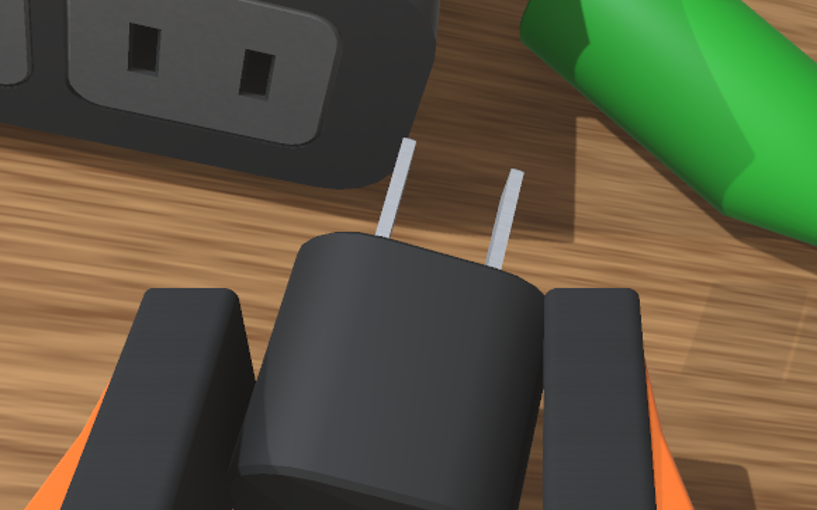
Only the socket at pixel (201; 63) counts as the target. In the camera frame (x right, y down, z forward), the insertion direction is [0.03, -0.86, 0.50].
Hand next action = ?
Swing the grasped part's rear end 8° right and 5° closer to the camera, pivoting on its tip. Roll it 4° clockwise, as seen from its rear end. Shift the grasped part 0.0308 m left. Then slide it straight in.

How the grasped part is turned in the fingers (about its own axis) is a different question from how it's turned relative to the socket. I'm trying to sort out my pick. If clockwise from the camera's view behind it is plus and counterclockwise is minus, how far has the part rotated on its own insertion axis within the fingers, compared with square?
13°

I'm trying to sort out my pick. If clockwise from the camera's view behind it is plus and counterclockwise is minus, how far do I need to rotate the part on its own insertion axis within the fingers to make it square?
-13°
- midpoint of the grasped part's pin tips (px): [460, 167]
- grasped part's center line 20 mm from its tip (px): [421, 316]
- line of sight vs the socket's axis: 49°
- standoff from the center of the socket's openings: 0.0088 m
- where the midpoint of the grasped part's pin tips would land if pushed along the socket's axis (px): [464, 108]
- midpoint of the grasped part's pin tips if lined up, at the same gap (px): [188, 122]
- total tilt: 10°
